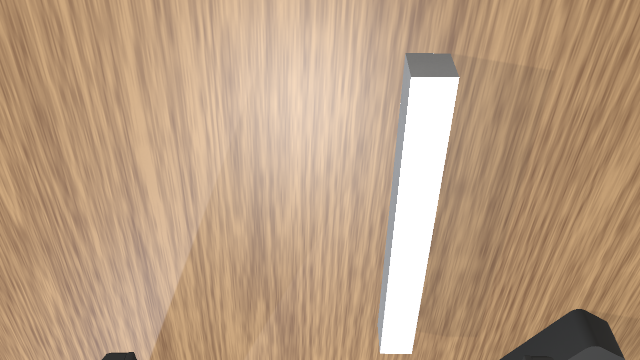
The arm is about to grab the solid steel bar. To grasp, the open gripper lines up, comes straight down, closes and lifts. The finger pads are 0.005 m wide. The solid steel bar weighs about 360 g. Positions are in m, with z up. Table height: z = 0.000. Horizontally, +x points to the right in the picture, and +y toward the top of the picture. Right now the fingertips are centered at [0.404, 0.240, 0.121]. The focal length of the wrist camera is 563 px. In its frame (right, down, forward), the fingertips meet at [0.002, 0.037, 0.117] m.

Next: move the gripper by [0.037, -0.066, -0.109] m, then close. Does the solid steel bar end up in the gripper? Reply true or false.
true

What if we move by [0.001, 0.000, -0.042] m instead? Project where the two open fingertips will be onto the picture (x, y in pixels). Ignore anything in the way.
[182, 221] and [482, 223]

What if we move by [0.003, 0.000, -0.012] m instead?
[163, 313] and [519, 315]
